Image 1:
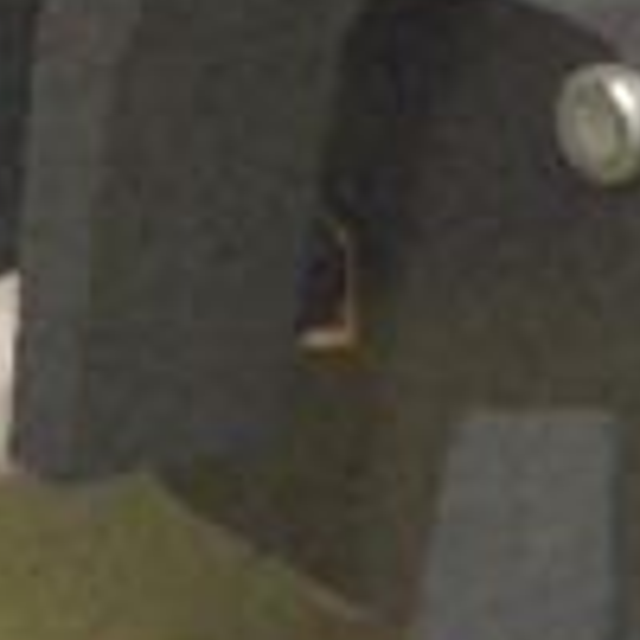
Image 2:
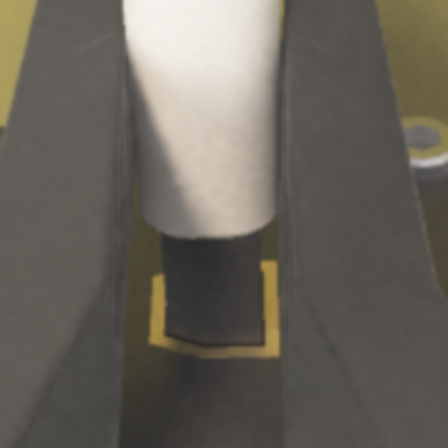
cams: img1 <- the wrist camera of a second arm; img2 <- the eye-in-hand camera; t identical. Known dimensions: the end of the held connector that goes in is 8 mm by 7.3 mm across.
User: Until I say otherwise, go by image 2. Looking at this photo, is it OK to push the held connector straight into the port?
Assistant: Yes. It's lined up and straight, so slide it straight in.
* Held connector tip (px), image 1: (304, 268)
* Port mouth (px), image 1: (306, 271)
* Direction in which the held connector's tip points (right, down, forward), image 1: [0.66, -0.35, 0.66]
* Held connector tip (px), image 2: (214, 309)
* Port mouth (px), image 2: (214, 308)
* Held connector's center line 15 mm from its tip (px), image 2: (208, 160)
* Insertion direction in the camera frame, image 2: [0.03, 0.79, 0.62]
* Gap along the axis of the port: 0 mm
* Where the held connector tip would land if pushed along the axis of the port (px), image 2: (214, 310)
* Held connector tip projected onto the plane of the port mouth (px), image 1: (306, 268)
